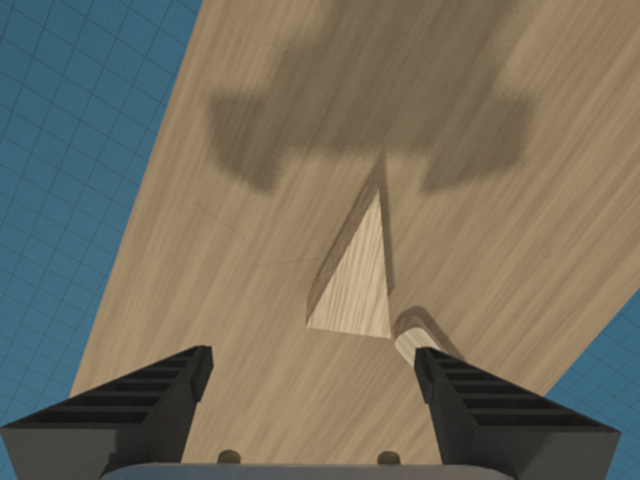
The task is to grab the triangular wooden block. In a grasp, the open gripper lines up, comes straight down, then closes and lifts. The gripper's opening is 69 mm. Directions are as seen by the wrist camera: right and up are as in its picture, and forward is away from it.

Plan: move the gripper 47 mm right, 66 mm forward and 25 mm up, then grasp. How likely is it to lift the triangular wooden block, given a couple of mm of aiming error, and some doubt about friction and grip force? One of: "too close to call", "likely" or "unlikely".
unlikely

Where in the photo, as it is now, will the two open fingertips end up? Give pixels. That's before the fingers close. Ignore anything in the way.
[340, 269] and [477, 269]

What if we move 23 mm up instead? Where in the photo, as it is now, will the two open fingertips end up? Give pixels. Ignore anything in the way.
[213, 288] and [414, 289]

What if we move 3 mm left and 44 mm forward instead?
[233, 327] and [385, 328]

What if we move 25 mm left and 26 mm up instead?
[141, 278] and [341, 280]

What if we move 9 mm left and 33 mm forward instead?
[211, 333] and [374, 334]
